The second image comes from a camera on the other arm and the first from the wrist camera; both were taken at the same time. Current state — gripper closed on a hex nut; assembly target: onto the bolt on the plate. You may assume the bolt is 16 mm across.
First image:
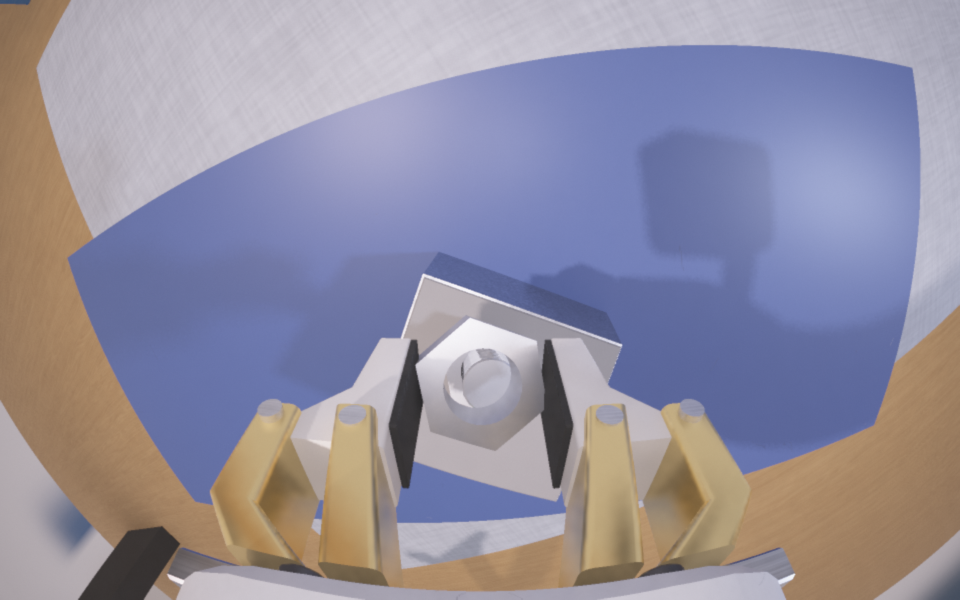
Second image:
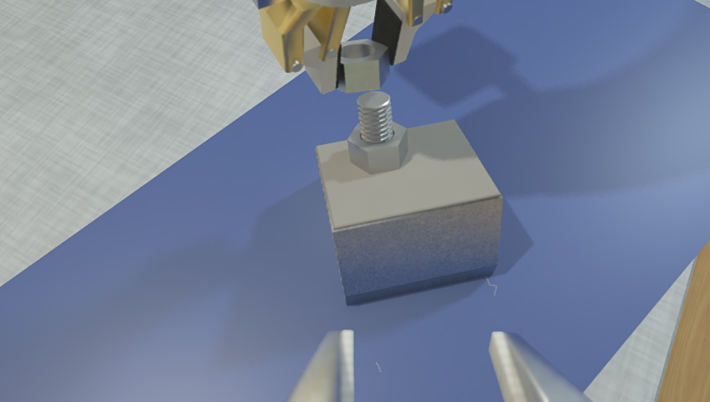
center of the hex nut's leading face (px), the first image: (476, 374)
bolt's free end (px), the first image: (491, 386)
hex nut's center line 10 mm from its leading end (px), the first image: (481, 383)
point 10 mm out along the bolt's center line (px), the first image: (493, 396)
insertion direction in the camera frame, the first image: [-0.04, -0.04, 1.00]
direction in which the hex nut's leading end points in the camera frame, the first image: [-0.10, -0.02, 0.99]
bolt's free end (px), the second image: (373, 98)
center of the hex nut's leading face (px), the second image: (358, 79)
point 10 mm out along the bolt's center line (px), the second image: (371, 79)
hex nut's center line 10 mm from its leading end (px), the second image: (356, 58)
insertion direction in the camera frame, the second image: [0.11, 0.76, 0.64]
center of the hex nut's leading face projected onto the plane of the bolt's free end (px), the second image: (360, 97)
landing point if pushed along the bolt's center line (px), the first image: (476, 367)
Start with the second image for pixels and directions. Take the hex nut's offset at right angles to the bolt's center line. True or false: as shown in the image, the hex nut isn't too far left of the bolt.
False
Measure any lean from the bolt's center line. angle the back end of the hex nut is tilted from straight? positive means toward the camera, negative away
-3°
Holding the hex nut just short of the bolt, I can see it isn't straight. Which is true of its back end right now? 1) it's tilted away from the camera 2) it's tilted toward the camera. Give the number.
1
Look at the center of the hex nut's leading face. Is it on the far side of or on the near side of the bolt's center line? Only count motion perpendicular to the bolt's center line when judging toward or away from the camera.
far side
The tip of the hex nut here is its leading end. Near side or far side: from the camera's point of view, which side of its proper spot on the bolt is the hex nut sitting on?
Far side
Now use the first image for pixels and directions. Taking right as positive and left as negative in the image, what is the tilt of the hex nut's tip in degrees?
-4°
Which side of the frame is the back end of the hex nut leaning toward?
Right
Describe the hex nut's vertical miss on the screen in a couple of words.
Too far up
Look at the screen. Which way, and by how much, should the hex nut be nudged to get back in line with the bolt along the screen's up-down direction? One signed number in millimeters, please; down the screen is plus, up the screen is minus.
+5.3 mm
